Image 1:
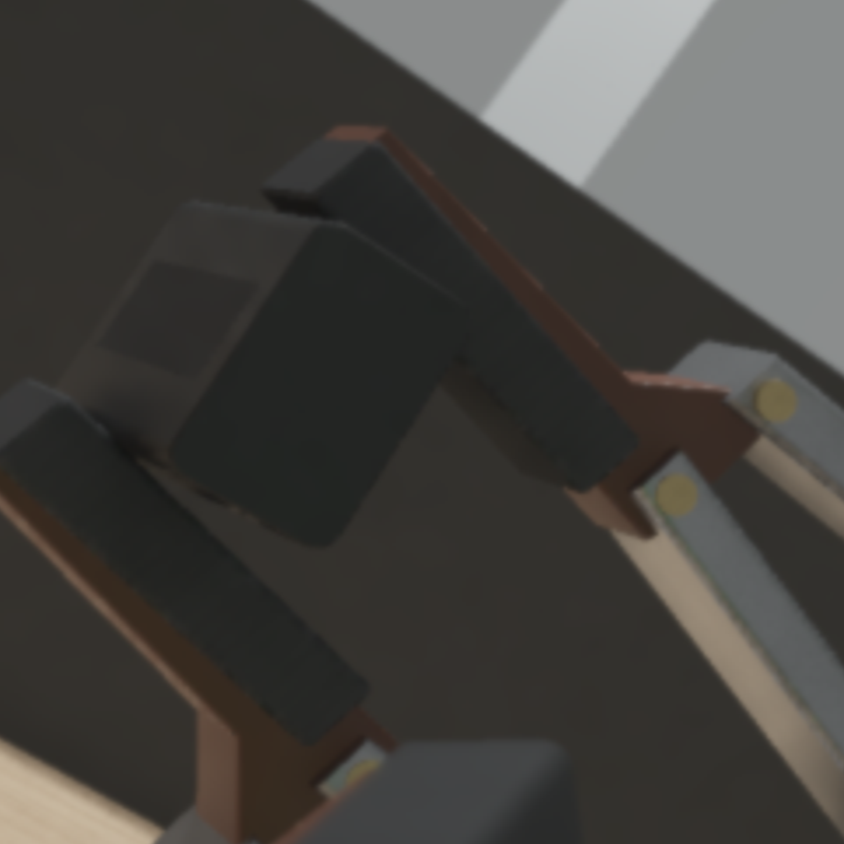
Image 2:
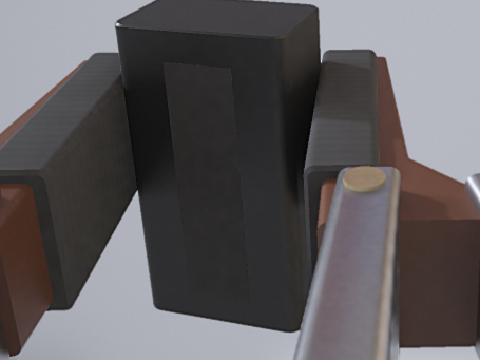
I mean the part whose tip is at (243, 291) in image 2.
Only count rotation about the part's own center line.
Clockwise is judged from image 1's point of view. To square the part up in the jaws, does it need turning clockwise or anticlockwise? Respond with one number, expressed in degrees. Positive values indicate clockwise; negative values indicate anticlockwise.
15.5

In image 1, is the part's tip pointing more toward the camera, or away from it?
toward

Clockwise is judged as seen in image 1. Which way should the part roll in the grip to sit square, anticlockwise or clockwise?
clockwise

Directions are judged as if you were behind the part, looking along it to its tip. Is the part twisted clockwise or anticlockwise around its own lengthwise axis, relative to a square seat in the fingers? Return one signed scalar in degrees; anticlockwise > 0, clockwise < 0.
-15.5

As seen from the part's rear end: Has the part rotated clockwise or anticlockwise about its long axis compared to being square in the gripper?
clockwise
